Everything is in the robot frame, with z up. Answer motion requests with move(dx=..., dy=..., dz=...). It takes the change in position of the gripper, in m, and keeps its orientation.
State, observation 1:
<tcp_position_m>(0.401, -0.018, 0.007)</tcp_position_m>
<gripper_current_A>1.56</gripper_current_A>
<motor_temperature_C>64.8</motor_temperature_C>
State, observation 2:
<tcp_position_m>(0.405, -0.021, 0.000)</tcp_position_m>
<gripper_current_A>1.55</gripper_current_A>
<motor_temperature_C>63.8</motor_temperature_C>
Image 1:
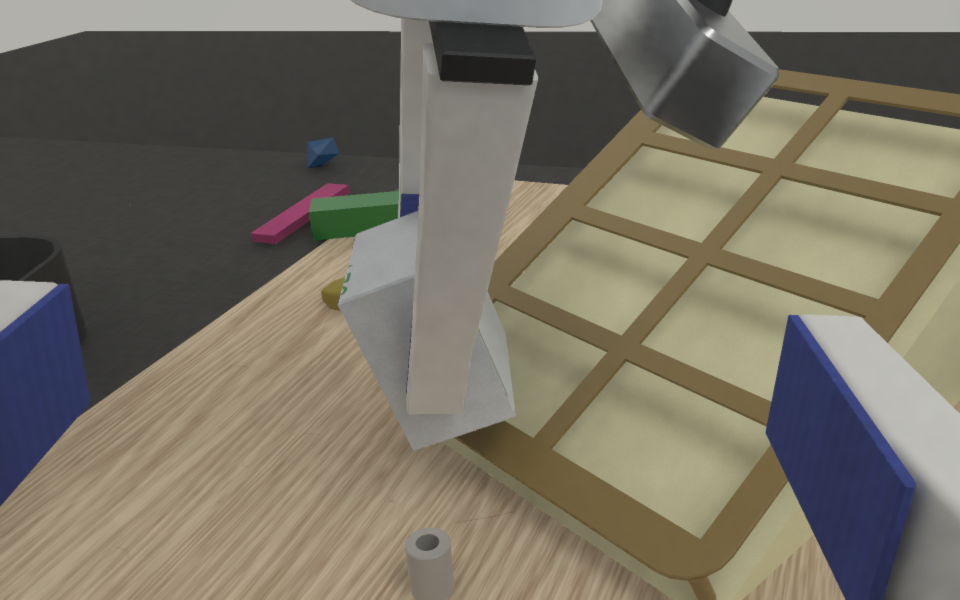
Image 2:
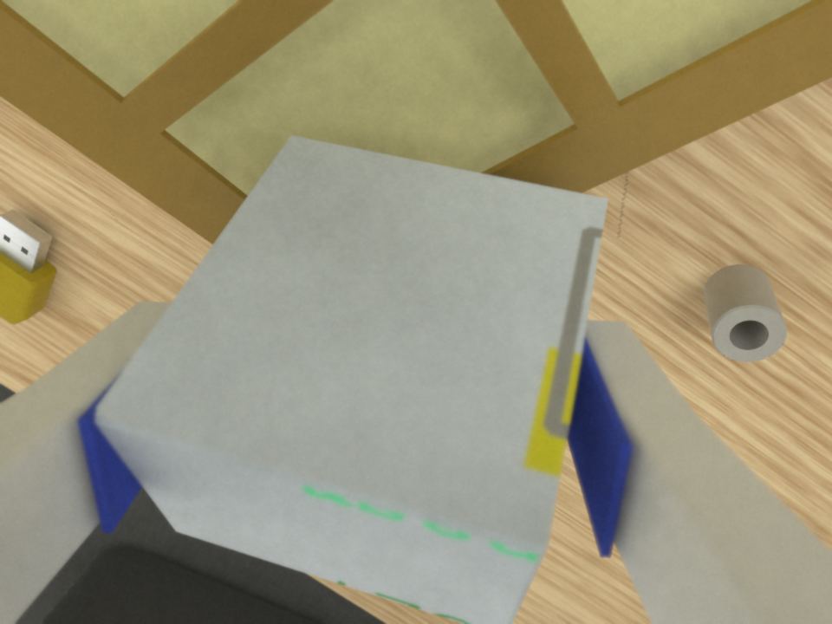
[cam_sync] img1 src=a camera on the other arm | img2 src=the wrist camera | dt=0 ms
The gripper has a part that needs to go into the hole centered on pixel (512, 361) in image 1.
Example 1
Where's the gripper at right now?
(0.405, -0.021, 0.000)

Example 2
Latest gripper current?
1.55 A

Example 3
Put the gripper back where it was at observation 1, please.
move(dx=-0.004, dy=0.003, dz=0.007)

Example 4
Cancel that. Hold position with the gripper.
move(dx=0.000, dy=0.000, dz=0.000)
